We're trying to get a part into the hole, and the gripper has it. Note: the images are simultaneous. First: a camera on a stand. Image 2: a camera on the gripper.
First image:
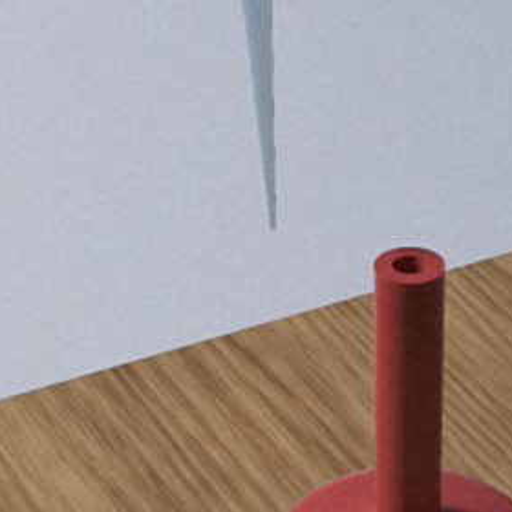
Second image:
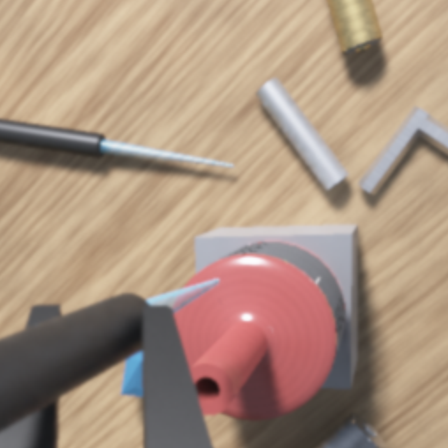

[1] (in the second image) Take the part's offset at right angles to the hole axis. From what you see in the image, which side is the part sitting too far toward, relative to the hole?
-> The right

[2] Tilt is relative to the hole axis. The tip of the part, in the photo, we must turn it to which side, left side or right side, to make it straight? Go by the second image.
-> left

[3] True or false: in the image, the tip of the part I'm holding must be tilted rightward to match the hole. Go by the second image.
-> False

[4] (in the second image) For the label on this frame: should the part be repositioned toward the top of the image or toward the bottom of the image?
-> Bottom

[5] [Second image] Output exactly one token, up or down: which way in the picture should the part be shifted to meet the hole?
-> down
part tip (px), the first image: (273, 228)
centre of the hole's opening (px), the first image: (409, 264)
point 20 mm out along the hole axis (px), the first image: (410, 156)
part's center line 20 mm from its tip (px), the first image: (265, 124)
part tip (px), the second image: (217, 281)
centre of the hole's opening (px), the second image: (206, 389)
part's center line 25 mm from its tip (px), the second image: (182, 298)
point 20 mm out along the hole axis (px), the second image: (186, 414)
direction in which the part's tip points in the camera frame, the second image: [0.38, -0.18, 0.91]
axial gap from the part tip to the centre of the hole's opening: 1.9 mm
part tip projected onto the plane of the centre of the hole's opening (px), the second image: (219, 280)
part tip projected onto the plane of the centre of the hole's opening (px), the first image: (273, 237)

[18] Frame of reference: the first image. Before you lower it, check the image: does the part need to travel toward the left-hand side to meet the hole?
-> No

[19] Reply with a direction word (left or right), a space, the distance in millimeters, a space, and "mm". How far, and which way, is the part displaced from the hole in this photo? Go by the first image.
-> left 22.7 mm
